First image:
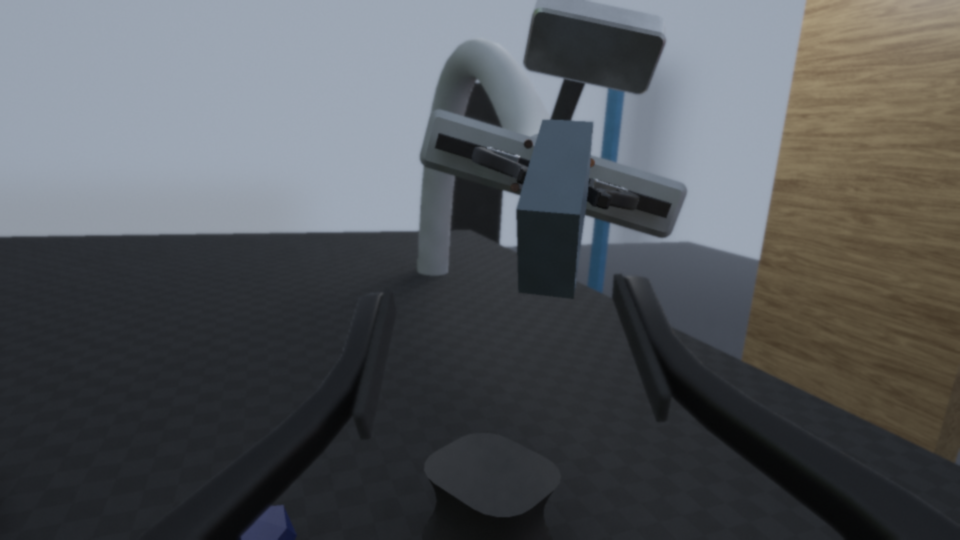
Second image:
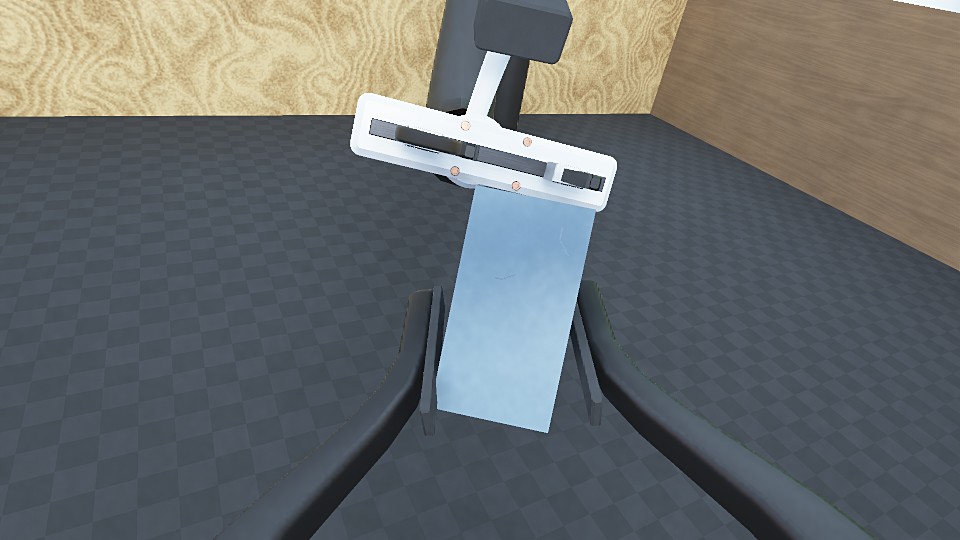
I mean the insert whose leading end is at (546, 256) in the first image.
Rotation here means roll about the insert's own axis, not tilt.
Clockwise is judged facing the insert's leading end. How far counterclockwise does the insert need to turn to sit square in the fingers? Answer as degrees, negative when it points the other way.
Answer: -16

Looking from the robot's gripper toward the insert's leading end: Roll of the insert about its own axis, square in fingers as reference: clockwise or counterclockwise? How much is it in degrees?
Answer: Clockwise, 16°
